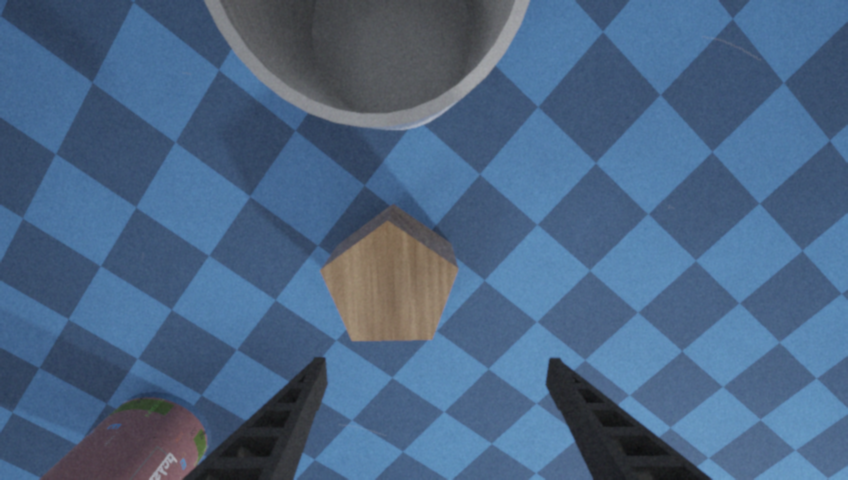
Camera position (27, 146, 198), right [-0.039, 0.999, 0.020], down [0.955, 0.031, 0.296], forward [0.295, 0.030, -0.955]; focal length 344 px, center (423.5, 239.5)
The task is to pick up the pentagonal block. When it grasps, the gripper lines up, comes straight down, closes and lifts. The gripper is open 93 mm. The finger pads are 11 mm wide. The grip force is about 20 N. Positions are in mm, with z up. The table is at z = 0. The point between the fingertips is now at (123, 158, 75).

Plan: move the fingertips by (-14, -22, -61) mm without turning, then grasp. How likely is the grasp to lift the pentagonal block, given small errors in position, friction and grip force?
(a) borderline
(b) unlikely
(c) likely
c

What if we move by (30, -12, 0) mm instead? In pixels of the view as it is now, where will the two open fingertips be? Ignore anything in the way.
(302, 426) and (510, 425)
